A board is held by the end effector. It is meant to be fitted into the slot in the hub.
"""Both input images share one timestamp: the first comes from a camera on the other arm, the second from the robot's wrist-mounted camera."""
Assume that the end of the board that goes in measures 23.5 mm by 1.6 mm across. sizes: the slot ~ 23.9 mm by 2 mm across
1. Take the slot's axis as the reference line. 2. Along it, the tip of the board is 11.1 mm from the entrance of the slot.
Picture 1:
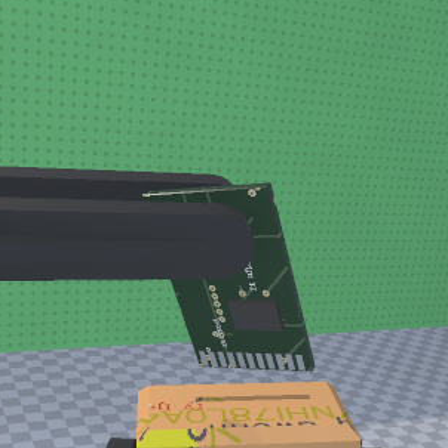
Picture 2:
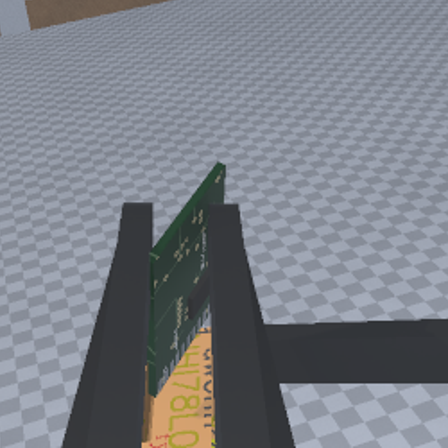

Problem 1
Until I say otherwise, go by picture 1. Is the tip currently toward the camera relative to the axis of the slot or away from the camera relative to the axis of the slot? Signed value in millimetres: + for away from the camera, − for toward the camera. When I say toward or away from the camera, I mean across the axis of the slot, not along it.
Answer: -8.7

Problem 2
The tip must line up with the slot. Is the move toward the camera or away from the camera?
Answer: Away

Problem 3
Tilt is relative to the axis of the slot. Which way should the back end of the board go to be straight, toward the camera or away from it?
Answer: Away from the camera, by 12°.

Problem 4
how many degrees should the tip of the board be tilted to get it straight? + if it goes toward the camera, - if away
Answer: +12°

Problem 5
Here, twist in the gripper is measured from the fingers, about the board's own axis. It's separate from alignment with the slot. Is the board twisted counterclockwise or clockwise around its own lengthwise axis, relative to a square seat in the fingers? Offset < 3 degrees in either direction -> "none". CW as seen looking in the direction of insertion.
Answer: Clockwise

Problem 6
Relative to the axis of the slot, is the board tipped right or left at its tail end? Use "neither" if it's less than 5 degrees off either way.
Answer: Left

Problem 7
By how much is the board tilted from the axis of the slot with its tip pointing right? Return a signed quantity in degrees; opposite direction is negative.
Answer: 15

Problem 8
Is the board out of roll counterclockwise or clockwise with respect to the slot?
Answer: Clockwise

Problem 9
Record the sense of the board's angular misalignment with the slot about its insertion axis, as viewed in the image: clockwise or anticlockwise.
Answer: clockwise

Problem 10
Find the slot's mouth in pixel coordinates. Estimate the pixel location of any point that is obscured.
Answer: (253, 398)

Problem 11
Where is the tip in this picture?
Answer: (256, 367)

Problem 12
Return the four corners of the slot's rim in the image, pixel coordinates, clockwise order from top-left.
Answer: (195, 397), (309, 394), (310, 398), (195, 401)

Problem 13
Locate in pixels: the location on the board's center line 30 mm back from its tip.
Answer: (215, 229)

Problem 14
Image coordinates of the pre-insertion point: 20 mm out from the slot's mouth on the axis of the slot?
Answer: (257, 307)

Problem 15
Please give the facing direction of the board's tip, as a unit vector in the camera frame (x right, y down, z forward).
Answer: [0.23, 0.83, 0.50]

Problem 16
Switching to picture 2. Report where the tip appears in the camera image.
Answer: (185, 345)

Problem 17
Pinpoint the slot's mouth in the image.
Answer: (149, 393)

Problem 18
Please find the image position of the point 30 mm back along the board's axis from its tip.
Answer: (187, 239)

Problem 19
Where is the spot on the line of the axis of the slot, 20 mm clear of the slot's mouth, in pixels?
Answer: (131, 307)

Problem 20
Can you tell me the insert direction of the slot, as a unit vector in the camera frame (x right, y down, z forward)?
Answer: [0.15, 0.93, 0.33]

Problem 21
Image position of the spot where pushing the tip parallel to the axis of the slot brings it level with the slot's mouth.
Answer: (194, 392)

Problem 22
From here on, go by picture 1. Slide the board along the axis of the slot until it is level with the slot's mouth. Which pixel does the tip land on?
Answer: (253, 418)
